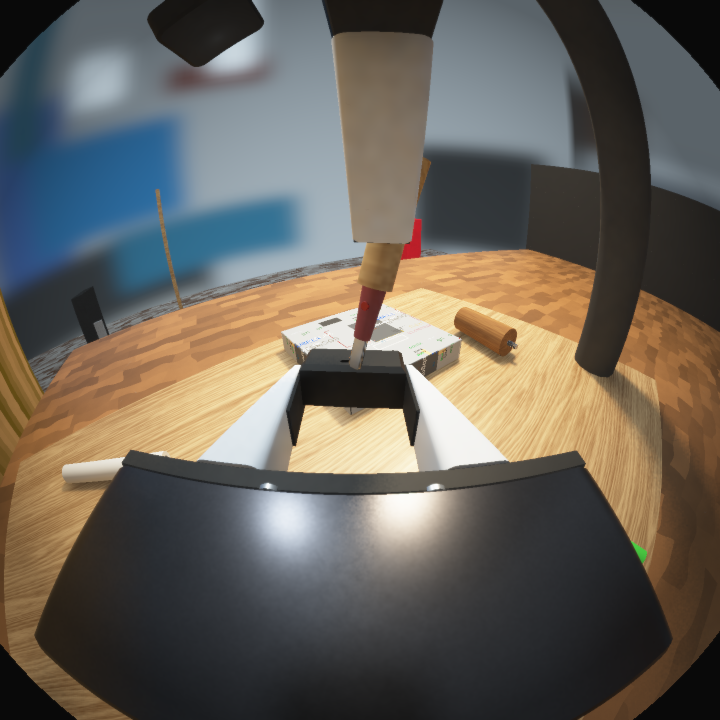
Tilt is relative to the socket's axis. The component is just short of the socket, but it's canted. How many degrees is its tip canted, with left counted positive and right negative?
+13°
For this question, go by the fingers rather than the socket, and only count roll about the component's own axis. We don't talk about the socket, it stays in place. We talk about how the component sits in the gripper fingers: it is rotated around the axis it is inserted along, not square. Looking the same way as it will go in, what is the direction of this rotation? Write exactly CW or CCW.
CW
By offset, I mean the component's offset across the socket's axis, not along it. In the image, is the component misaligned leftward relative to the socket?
No
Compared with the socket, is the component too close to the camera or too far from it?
Too close
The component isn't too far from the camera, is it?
No, it isn't.
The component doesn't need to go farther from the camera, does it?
Yes, it does.
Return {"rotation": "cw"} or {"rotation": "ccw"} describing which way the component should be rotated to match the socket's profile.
{"rotation": "ccw"}
